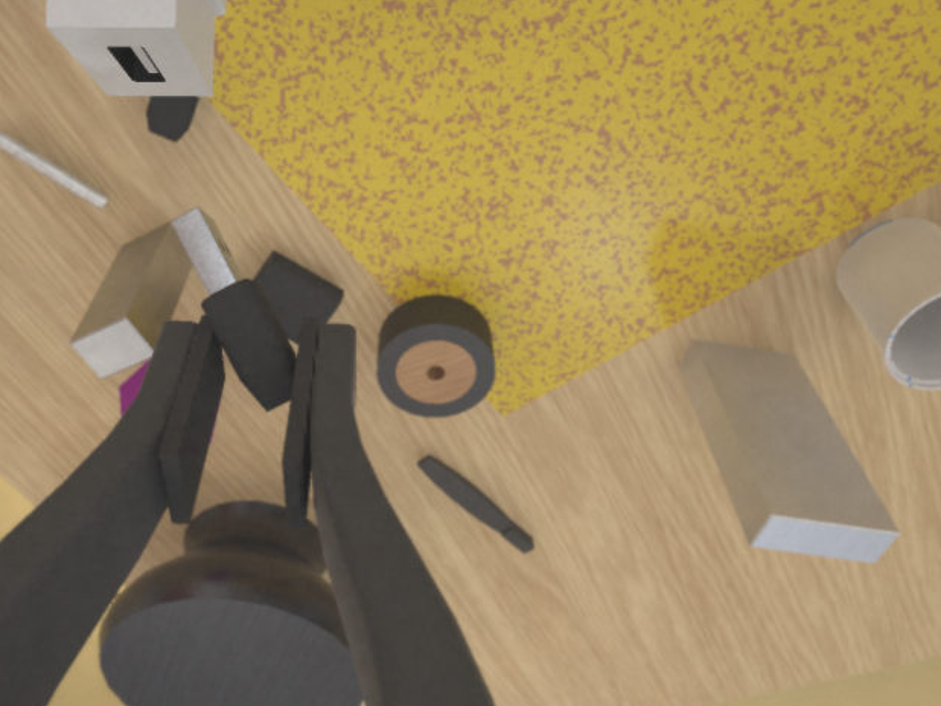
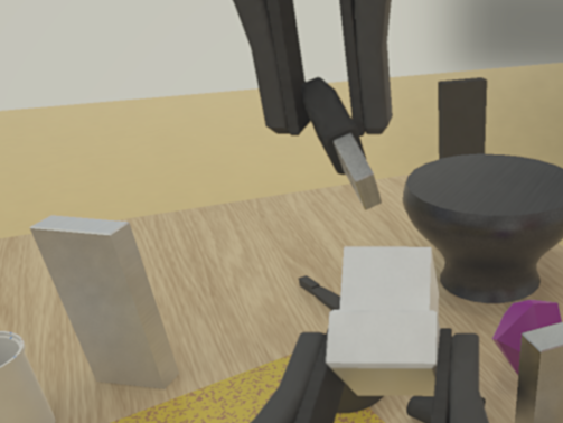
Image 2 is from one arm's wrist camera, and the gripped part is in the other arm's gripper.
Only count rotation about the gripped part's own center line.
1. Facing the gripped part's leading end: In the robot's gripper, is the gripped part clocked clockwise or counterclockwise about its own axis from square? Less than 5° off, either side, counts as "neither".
neither
